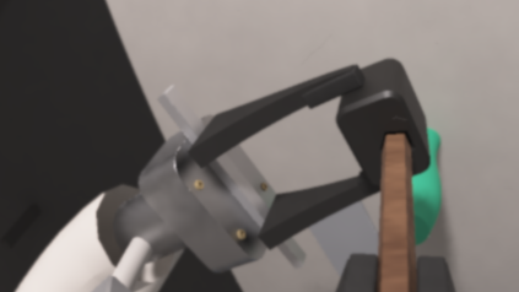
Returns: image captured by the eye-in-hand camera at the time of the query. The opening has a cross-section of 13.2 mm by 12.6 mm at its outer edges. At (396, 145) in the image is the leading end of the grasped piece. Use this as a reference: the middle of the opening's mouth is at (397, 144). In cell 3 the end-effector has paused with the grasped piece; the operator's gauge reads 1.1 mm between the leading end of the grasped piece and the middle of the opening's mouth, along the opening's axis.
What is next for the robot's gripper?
It's lined up and straight, so push it straight in.
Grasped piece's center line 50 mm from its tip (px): (396, 224)
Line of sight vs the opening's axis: 29.7°
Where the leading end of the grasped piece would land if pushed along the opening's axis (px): (396, 143)
